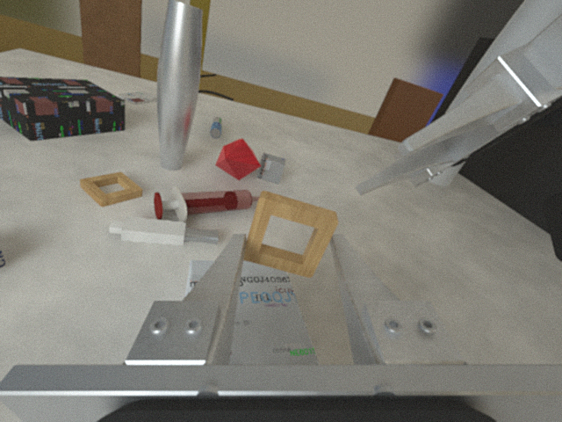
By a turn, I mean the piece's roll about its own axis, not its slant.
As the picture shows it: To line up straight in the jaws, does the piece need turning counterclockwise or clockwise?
Counterclockwise
